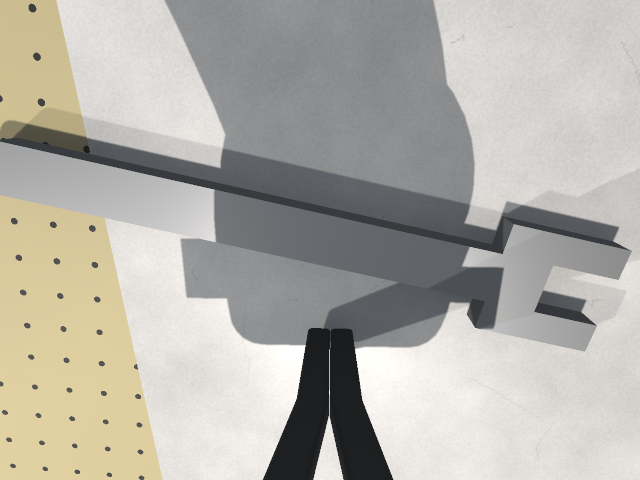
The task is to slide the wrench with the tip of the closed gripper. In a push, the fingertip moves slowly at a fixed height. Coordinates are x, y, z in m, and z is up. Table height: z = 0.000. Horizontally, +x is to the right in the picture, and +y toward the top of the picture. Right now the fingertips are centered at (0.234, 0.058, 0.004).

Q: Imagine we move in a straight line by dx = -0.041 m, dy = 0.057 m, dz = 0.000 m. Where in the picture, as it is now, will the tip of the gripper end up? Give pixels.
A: (203, 179)

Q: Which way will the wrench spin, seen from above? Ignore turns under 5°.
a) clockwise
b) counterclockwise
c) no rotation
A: a

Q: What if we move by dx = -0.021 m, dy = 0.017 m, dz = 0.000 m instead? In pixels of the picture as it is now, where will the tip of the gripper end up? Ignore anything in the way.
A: (269, 295)
